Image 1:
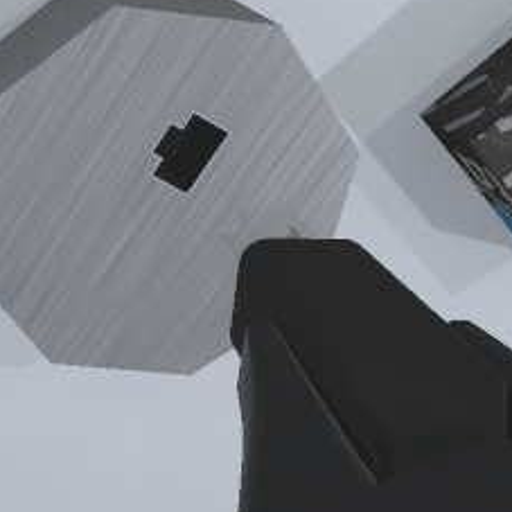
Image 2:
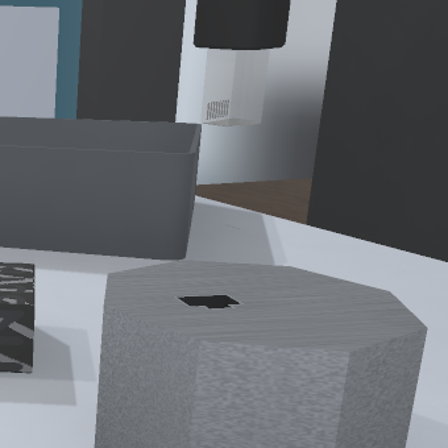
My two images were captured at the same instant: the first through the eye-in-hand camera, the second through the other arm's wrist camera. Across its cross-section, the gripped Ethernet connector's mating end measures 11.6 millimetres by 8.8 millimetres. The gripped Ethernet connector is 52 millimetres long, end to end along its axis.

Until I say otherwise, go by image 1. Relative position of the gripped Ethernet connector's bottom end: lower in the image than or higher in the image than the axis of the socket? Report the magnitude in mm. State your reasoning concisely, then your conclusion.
Tip at (259, 251), socket at (190, 154)
Gap along the axis ≈ 38.8 mm
Pushed straight in, it lands at (187, 158)
Its miss has a component of 3.9 px toward the bottom of the picture
Scale that way ≈ 5.78 px/mm
Offset = 3.9 / 5.78 = 0.7 mm
So: lower, 0.7 mm

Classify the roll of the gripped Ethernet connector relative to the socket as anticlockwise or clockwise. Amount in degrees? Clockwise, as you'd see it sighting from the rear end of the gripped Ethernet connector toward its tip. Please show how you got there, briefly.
Across its tip, its midline runs from (225, 250) to (293, 251)
Matched to the socket, that would run from (231, 235) to (286, 266)
So it's rolled about 29° anticlockwise
So: anticlockwise, 29°

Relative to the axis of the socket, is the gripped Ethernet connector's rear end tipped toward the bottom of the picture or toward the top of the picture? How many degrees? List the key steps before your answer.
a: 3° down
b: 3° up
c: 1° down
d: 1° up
Tip at (259, 251)
30 mm back along its center line: (342, 355)
If it were straight, that would be at (351, 370)
The difference has a component of 15.3 px toward the top of the picture
At about 8.79 px/mm, that's 15.3 / 8.79 = 1.7 mm
Its rear end leans asin(1.7 / 30) = 3° that way, so its tip points toward the bottom of the picture
So: b

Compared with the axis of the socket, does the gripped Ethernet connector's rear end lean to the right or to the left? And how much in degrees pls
left, 2°
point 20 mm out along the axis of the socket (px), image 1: (222, 195)
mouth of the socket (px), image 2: (208, 300)
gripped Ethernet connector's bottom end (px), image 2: (230, 122)
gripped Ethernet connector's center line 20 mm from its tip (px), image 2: (241, 21)
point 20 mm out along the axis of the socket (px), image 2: (217, 211)
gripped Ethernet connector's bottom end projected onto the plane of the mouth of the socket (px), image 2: (211, 300)
